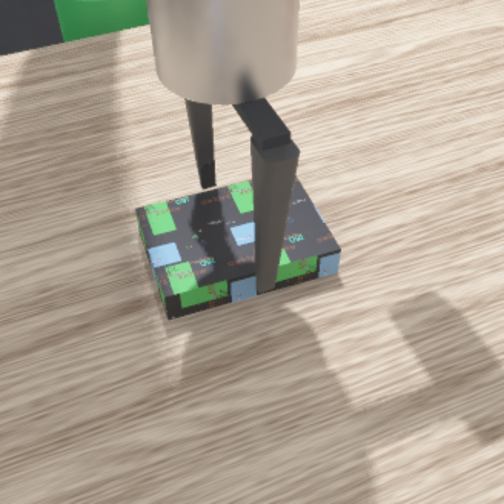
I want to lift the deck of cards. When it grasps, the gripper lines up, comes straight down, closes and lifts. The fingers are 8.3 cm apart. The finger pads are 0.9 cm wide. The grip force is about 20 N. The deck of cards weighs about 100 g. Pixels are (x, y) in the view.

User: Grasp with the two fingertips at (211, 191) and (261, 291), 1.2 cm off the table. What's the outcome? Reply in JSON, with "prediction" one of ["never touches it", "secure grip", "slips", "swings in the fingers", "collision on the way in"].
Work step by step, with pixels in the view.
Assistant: Way in: clear.
The fingers overlap it by 0.8 cm from their tips.
Width at the pads: 6.8 cm
Once gripped, the pads press on it head-on.
Weight: about 100 g
Center of mass: (234, 240), 0.0 cm horizontally from the middle of where it's gripped
The pads can hold that.
Answer: {"prediction": "secure grip"}
